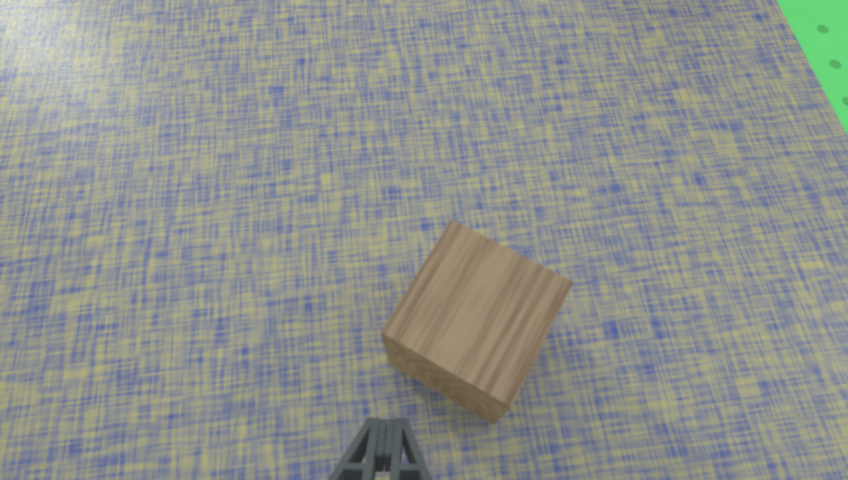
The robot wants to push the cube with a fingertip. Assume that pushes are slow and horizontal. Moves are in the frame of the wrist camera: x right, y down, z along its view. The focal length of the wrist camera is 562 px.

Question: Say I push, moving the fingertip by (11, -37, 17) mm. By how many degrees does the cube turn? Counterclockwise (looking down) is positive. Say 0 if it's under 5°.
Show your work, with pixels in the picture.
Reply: The push goes from (387, 426) to (425, 287).
In the picture, it goes mostly up.
The center of mass is at (473, 326). Projected to the push's height, it's at (476, 314).
The push's line passes left of the center of mass.
Pushing up, left of the center of mass, turns it clockwise.
Answer: -37

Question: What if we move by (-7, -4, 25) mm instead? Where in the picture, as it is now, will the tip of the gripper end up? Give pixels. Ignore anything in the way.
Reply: (369, 389)
